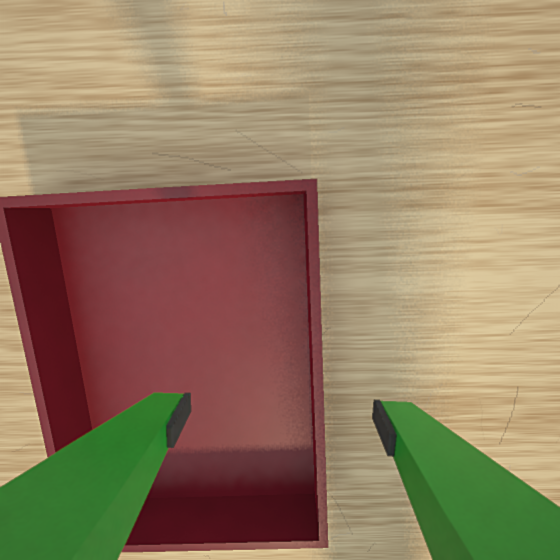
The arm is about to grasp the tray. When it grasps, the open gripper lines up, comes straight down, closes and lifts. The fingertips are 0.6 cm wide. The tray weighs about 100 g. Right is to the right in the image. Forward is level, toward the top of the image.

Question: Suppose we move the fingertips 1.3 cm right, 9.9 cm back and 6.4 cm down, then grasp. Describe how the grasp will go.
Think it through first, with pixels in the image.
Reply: Open fingertips: [260, 504] and [355, 508]
Their height above the table: 0.7 cm
Way in: a finger hits the tray at [253, 549].
Answer: A finger hits the tray on the way in.

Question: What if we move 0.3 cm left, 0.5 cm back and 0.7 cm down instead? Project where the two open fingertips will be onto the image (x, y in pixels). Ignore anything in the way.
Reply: [188, 402] and [354, 408]

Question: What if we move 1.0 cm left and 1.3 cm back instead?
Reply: [157, 441] and [332, 448]

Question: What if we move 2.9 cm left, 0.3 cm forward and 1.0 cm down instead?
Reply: [107, 372] and [270, 377]

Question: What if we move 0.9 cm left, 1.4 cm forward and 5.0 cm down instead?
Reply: [202, 304] and [322, 308]

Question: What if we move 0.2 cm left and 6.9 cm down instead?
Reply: [227, 321] and [332, 325]

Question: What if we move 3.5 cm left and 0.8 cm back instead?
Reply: [71, 425] and [246, 432]
